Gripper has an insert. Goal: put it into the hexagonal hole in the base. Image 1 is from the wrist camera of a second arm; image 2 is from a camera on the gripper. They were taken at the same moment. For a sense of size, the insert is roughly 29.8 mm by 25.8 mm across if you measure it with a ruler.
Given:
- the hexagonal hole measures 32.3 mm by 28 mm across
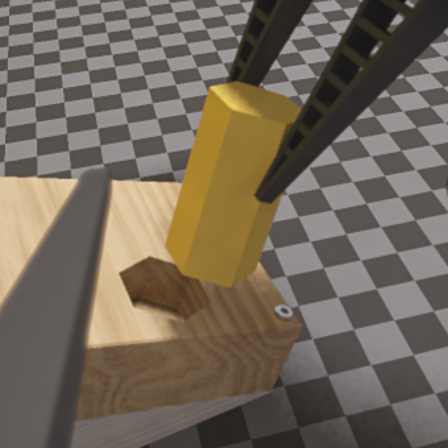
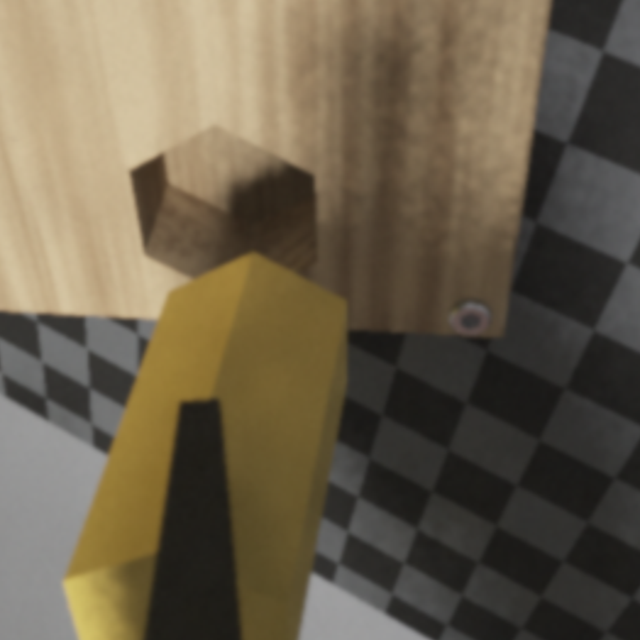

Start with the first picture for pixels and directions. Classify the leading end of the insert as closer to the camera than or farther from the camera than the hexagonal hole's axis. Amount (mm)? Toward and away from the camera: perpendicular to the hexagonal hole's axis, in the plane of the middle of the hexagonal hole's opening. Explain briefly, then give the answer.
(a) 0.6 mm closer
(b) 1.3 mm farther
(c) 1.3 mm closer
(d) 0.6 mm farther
The first picture: tip at [210, 258], hexagonal hole at [165, 287]
The second picture: tip at [259, 337], hexagonal hole at [225, 217]
Let g be the gap along the axis, d the offset away from the first picture's camera, and s the offset to the right in the first picture
s ≈ 10.4 mm
In the first picture it looks 13.0 mm out along the axis: 0.78 g + 0.62 d - 0.02 s = 13.0
In the second picture it looks 14.9 mm out along the axis: 0.64 g - 0.74 d + 0.23 s = 14.9
Solving: g = 18.0 mm, d = -1.3 mm
=> c

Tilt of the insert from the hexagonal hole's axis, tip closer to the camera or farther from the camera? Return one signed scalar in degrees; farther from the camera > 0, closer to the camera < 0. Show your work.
If it were straight, the insert would be seen about 55° from end-on
It's seen about 58° from end-on
Its tail end leans 58 - 55 = 3° farther from the camera, so its tip points closer to the camera
=> -3
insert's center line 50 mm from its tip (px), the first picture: [256, 114]
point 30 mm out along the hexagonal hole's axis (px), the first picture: [191, 214]
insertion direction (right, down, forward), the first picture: [-0.31, 0.83, 0.46]
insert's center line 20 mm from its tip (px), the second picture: [233, 431]
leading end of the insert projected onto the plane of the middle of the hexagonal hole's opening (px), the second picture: [277, 257]
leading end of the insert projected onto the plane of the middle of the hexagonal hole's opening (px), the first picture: [193, 301]

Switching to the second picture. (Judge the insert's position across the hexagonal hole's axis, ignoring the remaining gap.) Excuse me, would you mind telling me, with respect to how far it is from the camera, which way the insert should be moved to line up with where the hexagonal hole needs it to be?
Nearer the camera

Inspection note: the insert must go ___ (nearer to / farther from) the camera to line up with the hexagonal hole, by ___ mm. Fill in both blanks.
Nearer to, 4.8 mm

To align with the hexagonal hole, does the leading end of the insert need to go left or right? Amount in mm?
left, 9.3 mm
